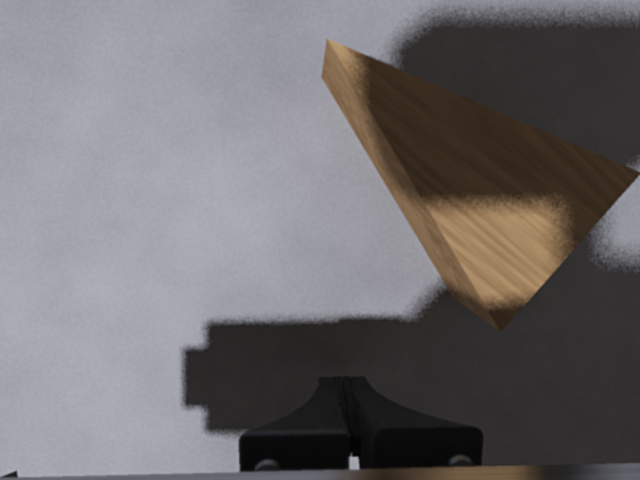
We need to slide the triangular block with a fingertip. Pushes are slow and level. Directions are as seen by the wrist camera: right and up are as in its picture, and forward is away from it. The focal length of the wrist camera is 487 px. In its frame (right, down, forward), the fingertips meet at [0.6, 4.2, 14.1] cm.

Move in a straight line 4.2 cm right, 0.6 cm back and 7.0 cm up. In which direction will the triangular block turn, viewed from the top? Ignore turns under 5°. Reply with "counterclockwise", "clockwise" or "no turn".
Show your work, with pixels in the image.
The push goes from [342, 383] to [493, 139].
In the image, it goes mostly up.
The center of mass is at [465, 185]. Projected to the push's height, it's at [452, 185].
The push's line passes right of the center of mass.
Pushing up, right of the center of mass, turns it counterclockwise.
Answer: counterclockwise
